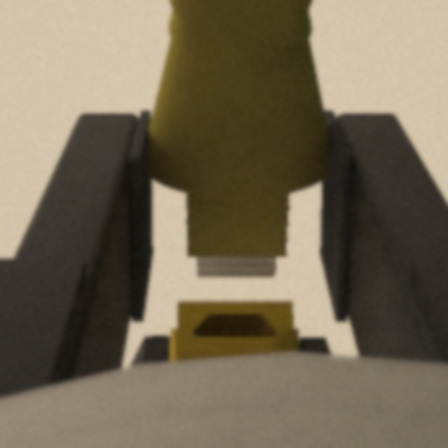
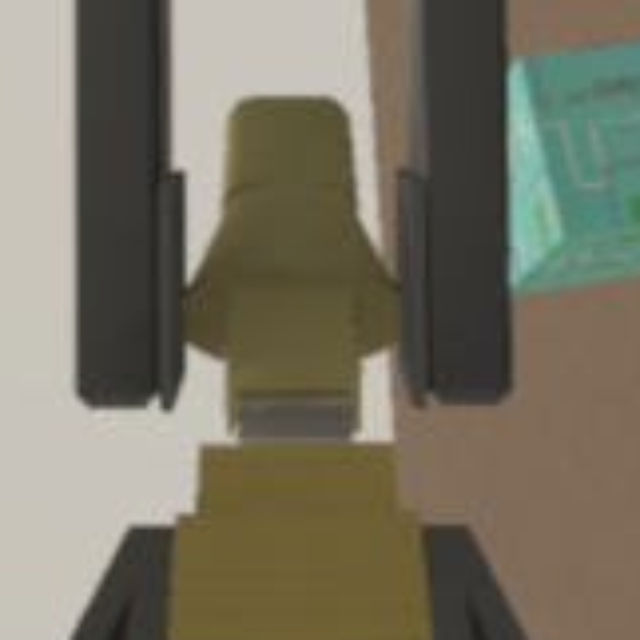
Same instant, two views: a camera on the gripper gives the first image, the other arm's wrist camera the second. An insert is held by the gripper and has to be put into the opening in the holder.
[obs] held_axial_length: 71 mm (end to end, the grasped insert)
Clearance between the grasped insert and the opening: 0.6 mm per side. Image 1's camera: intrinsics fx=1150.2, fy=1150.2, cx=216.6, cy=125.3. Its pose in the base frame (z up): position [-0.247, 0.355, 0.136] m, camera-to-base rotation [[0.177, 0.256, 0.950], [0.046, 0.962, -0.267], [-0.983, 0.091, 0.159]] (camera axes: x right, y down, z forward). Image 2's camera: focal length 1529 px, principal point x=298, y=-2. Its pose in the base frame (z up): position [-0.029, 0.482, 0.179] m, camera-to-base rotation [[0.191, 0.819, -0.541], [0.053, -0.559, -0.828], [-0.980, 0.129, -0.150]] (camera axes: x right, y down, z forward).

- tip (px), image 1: x=236, y=270
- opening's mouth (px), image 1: x=235, y=325
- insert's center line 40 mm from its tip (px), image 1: x=239, y=62
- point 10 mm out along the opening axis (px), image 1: x=236, y=287
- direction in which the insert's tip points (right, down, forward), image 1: [0.00, 0.75, 0.66]
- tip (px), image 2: x=294, y=450
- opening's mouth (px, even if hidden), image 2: x=295, y=477
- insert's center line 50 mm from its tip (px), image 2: x=289, y=196
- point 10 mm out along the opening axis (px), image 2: x=294, y=402
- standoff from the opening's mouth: 8.0 mm
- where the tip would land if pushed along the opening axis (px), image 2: x=295, y=512
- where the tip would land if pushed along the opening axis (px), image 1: x=235, y=300
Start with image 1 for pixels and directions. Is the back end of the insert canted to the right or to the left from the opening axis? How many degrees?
0 degrees
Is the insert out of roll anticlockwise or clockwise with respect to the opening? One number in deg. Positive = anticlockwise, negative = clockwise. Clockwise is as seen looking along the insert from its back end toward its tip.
0
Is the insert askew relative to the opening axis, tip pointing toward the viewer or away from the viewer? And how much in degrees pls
toward, 5 degrees
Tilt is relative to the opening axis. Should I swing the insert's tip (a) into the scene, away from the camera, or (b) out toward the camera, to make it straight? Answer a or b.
a
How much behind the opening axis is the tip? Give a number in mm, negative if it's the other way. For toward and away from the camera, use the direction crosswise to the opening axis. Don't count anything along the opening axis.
4.6
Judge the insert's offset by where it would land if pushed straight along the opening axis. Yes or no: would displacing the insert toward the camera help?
Yes
